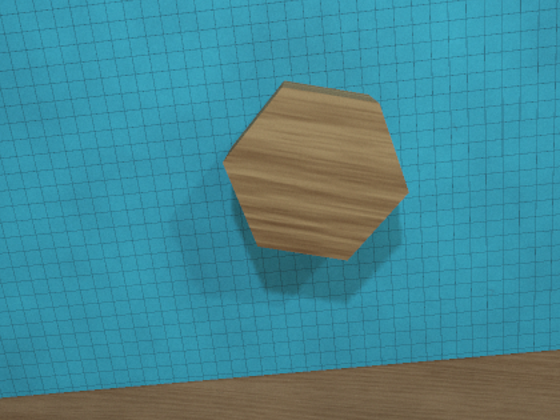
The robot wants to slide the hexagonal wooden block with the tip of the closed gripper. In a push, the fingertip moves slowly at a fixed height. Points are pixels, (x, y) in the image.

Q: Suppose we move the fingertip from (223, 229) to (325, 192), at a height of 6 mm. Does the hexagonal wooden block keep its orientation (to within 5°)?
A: No
